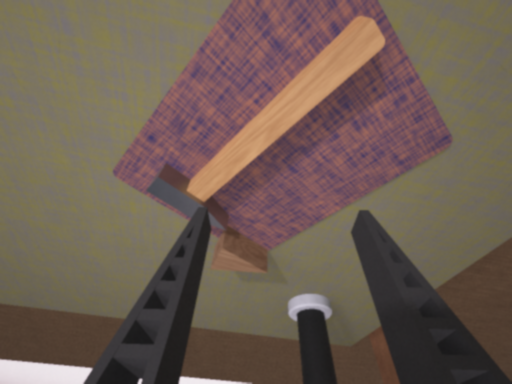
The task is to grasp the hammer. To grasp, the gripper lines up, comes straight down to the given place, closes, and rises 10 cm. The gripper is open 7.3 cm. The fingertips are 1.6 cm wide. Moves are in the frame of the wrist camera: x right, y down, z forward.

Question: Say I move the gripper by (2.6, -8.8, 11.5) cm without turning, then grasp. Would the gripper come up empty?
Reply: Yes

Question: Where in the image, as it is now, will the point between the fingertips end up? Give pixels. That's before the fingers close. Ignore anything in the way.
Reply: (295, 117)

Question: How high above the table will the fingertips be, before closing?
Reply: 0.7 cm

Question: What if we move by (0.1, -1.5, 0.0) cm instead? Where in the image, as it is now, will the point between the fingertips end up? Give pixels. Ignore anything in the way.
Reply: (282, 190)

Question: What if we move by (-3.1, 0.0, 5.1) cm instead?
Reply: (230, 211)
